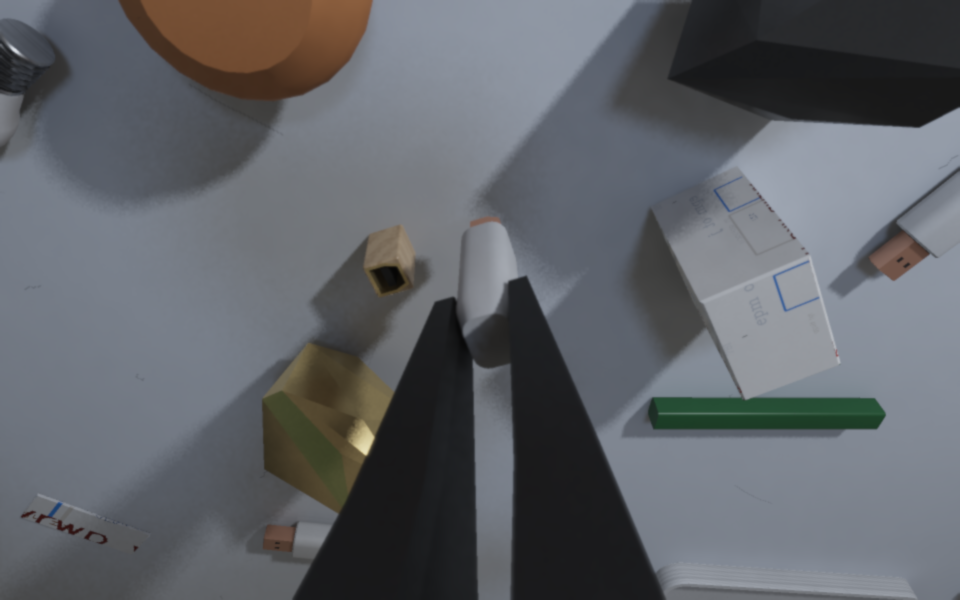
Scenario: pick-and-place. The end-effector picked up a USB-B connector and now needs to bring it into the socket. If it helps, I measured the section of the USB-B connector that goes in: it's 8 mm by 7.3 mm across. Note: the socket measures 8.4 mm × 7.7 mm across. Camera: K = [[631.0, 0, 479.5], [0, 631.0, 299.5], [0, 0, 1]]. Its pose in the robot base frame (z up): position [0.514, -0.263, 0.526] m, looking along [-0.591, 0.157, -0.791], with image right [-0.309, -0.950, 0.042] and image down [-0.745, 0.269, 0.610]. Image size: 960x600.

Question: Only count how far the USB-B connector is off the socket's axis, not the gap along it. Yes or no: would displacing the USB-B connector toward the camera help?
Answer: No
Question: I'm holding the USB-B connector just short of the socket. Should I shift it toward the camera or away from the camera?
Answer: I should shift it away from the camera.
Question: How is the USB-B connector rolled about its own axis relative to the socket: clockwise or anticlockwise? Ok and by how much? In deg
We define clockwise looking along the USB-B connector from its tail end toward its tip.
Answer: 0°
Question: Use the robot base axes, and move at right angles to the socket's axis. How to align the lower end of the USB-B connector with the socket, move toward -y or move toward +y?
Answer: +y
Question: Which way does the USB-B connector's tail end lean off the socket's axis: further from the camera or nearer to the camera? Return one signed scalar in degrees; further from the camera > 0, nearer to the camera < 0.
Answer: -8
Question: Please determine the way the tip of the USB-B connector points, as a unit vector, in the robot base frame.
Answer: [-0.14, 0.00, -0.99]
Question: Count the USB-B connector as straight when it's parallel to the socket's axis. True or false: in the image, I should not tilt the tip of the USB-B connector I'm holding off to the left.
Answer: False
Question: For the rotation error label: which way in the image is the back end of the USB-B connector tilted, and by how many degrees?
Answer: Left, 3°
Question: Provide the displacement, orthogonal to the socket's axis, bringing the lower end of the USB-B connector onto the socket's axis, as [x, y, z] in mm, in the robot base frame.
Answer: [-5.7, 30.2, 0.0]
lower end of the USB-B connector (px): x=488, y=230
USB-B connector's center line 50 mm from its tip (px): x=491, y=337
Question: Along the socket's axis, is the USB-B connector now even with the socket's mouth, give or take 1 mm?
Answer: yes
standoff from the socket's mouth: 1 mm
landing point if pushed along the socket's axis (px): x=488, y=229
